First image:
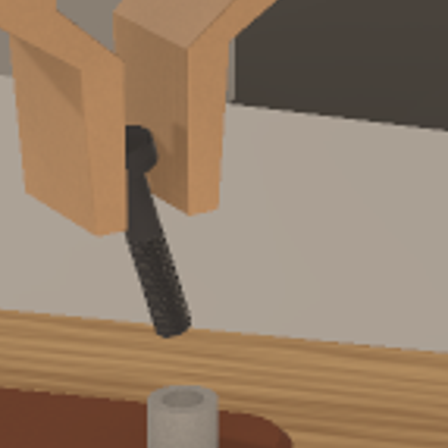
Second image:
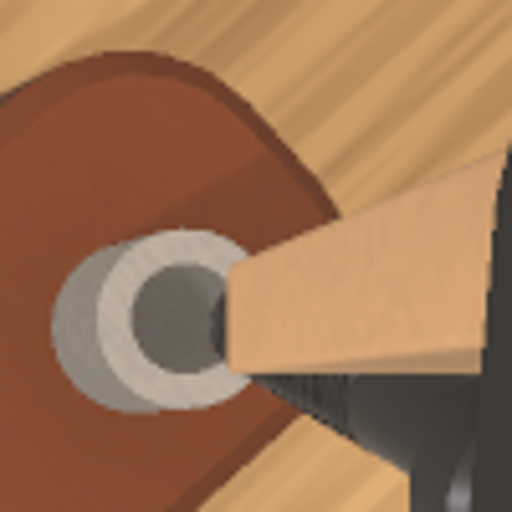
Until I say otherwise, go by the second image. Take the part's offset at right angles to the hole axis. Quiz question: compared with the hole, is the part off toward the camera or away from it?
Toward it
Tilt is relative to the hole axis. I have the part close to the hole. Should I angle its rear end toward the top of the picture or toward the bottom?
Top
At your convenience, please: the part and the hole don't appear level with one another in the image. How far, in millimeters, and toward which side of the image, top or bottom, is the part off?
Toward the bottom, 0.7 mm
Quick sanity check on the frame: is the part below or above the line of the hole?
Below
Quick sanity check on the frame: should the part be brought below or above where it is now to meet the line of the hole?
Above
